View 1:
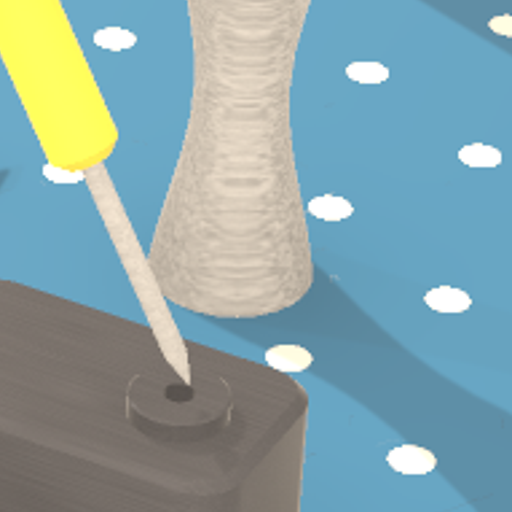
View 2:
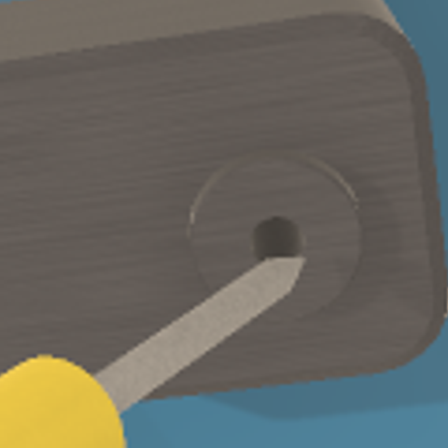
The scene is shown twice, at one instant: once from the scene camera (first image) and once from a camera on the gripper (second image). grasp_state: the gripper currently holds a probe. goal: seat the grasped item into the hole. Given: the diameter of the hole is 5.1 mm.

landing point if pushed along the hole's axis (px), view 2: (300, 249)
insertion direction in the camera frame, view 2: [0.11, -0.26, 0.96]
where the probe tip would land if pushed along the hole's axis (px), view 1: (188, 399)
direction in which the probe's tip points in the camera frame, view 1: [0.39, 0.87, 0.30]
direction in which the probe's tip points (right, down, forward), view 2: [0.59, -0.27, 0.76]
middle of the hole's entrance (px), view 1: (179, 392)
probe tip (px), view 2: (302, 258)
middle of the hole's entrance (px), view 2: (276, 242)
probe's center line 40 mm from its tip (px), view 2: (67, 422)
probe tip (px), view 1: (189, 384)
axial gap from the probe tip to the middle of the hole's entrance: 3 mm
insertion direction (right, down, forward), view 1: [-0.05, 0.82, 0.57]
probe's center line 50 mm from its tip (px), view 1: (60, 95)
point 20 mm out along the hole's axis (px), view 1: (185, 285)
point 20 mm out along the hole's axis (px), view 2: (289, 314)
